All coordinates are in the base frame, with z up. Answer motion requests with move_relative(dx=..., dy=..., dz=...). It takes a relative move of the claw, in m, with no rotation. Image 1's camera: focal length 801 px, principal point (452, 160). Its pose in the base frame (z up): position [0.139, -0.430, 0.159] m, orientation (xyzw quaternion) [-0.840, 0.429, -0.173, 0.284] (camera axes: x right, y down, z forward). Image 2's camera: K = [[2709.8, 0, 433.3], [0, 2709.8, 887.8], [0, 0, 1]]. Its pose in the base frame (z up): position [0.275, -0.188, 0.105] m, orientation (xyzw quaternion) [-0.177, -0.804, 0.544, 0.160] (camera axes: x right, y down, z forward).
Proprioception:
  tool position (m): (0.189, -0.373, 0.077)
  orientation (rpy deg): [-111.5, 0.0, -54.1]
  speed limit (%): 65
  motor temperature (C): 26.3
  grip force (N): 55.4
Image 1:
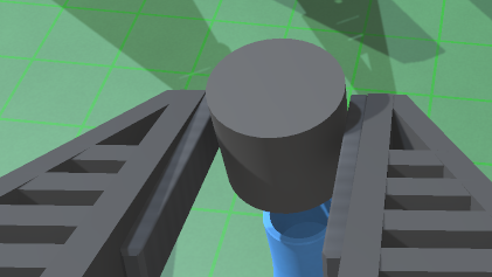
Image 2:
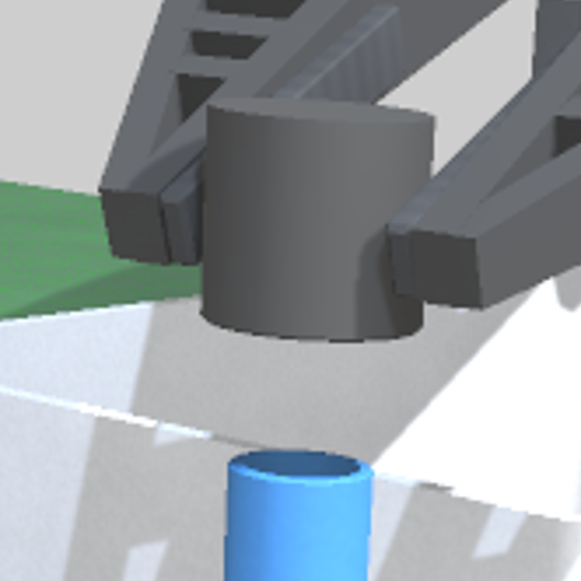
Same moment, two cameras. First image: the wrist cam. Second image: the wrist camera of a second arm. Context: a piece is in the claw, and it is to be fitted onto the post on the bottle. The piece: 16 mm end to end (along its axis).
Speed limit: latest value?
65%
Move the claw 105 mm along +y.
move_relative(dx=0.000, dy=0.105, dz=0.000)
